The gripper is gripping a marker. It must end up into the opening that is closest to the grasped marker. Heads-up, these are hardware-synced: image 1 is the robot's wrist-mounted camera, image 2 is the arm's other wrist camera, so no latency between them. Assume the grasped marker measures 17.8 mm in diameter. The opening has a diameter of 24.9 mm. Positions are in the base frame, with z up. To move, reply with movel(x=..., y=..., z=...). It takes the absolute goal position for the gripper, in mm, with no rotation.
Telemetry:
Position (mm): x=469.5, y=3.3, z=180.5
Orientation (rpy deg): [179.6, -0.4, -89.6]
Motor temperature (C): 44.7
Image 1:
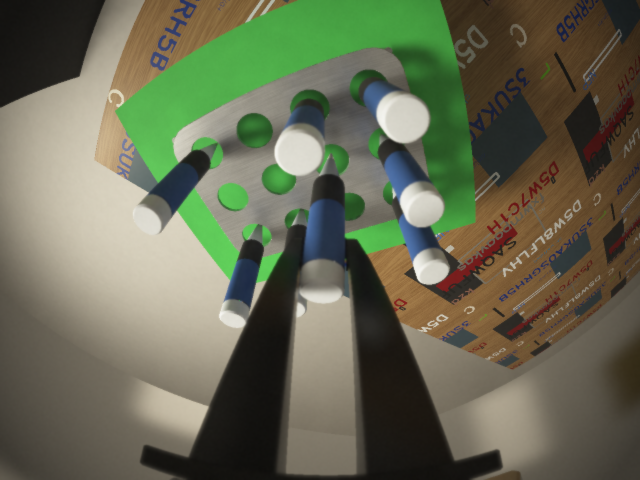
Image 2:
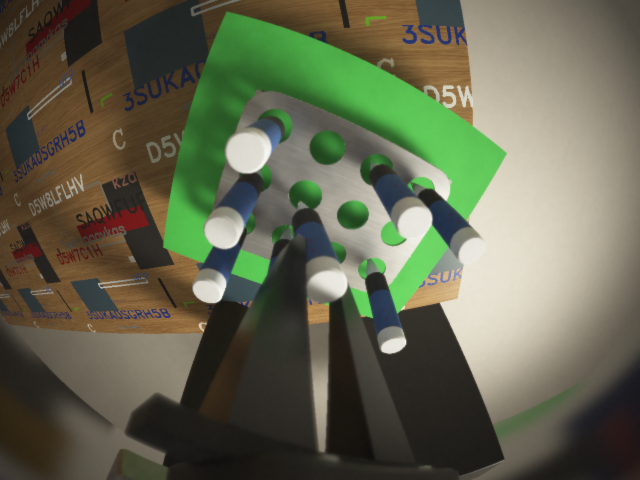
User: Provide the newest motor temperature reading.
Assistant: 44.7 C
